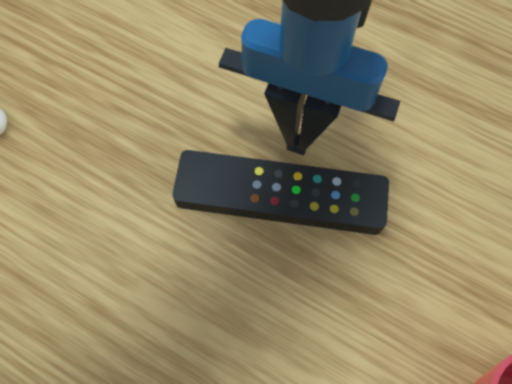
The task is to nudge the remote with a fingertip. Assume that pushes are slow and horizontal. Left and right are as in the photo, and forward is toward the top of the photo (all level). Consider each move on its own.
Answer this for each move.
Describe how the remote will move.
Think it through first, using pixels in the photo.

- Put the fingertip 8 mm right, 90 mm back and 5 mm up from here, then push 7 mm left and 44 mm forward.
Center of mass: [280, 192]
Path: [310, 248] to [300, 195]
Looking along the push, its line passes 15 mm right of the center of mass.
Pushing on the right turns it counterclockwise.
Answer: It slides, and turns counterclockwise by about 10° (seen from above).

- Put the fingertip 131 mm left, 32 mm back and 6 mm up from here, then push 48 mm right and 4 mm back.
Center of mass: [280, 192]
Path: [139, 178] to [197, 183]
Looking along the push, its line passes 1 mm right of the center of mass.
That leaves almost no lever to turn it.
Answer: It slides along with almost no turn.

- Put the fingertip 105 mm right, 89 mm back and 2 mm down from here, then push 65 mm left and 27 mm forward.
Center of mass: [280, 192]
Path: [430, 249] to [347, 217]
Looking along the push, its line passes 2 mm right of the center of mass.
That leaves almost no lever to turn it.
Answer: It slides along with almost no turn.

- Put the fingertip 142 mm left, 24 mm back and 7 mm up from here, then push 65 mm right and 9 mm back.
Center of mass: [280, 192]
Path: [126, 169] to [204, 179]
The line of the push goes through the center of mass.
That leaves almost no lever to turn it.
Answer: It slides along with almost no turn.

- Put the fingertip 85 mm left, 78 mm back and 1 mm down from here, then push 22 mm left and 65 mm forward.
Center of mass: [280, 192]
Path: [194, 235] to [171, 161]
Looking along the push, its line passes 78 mm left of the center of mass.
Pushing on the left turns it clockwise.
Answer: It slides, and turns clockwise by about 20° (seen from above).
